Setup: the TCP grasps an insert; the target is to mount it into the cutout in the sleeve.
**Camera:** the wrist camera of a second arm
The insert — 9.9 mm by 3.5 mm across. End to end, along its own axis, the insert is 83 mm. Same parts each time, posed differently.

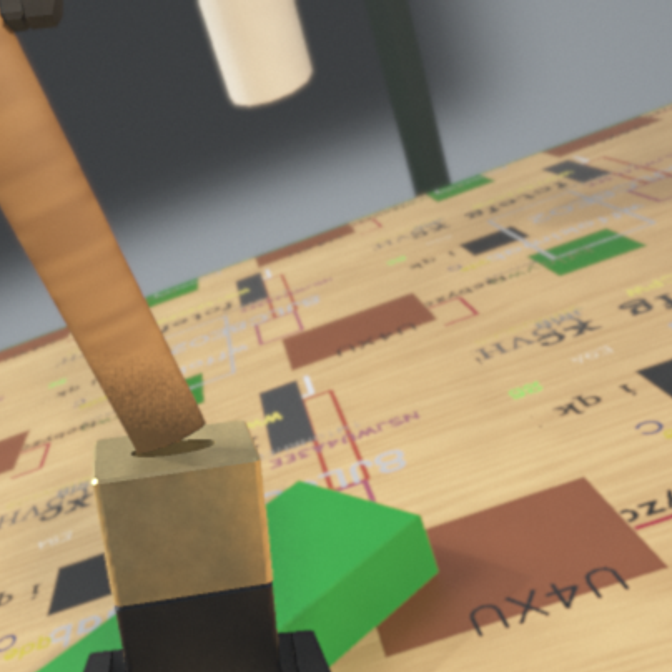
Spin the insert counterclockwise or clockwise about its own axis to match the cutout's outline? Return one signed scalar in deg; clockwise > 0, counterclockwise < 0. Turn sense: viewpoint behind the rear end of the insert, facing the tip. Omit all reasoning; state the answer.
-2
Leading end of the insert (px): [171, 438]
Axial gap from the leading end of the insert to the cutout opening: 1.6 mm

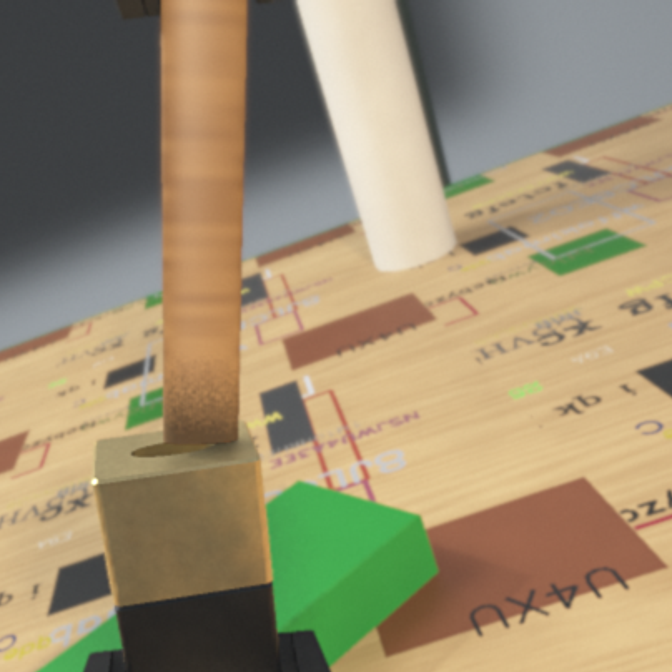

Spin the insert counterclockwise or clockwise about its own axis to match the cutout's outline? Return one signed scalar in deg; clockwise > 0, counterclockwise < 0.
+5
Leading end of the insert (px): [201, 441]
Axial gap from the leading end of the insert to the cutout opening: 0.8 mm

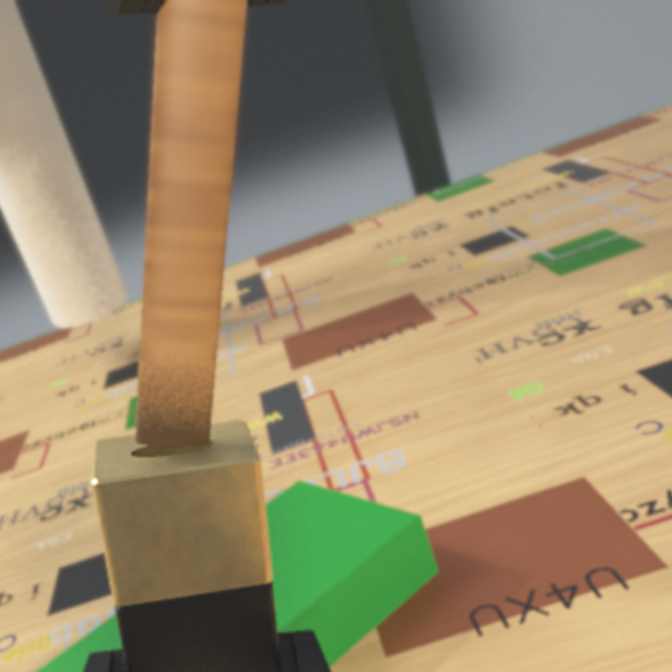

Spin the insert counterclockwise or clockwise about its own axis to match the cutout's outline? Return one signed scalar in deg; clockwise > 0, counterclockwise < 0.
+8
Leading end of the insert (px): [172, 442]
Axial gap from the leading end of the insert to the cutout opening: 1.1 mm

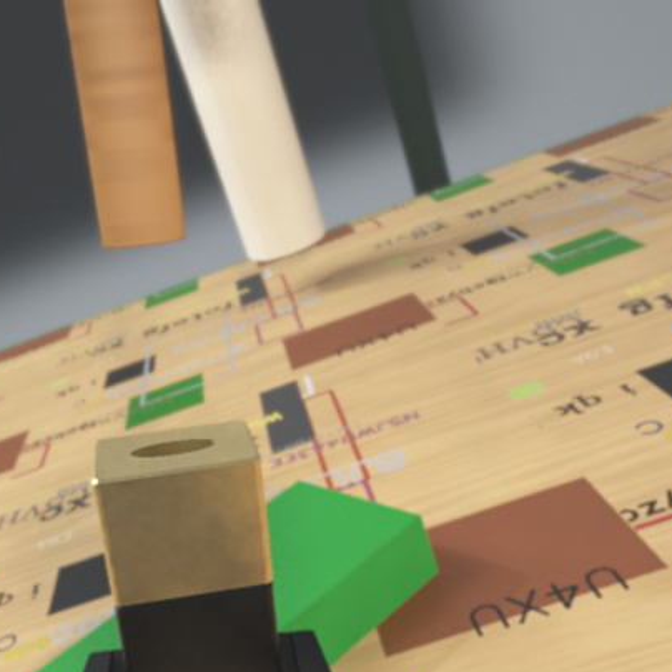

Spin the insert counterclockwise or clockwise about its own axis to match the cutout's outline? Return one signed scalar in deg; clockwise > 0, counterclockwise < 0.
0
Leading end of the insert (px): [144, 243]
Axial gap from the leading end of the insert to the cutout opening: 26.5 mm

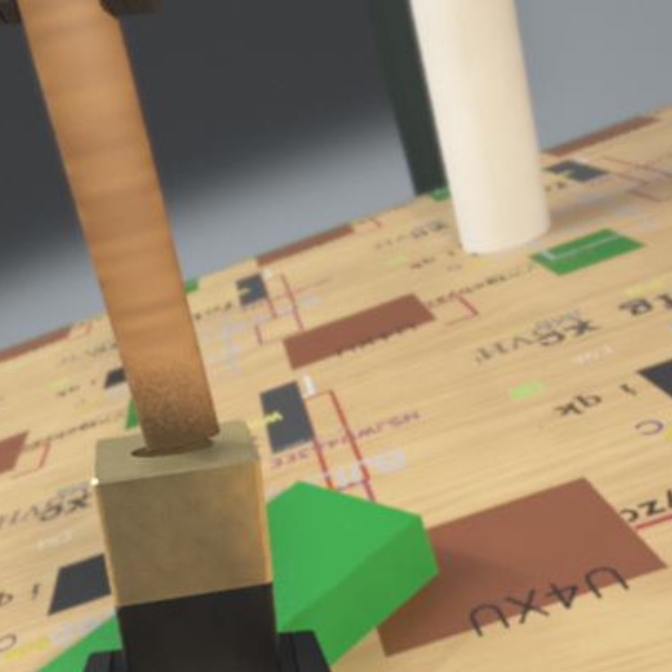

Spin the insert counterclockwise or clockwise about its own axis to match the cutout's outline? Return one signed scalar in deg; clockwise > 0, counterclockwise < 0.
-1
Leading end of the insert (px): [183, 441]
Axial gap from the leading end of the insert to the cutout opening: 0.7 mm
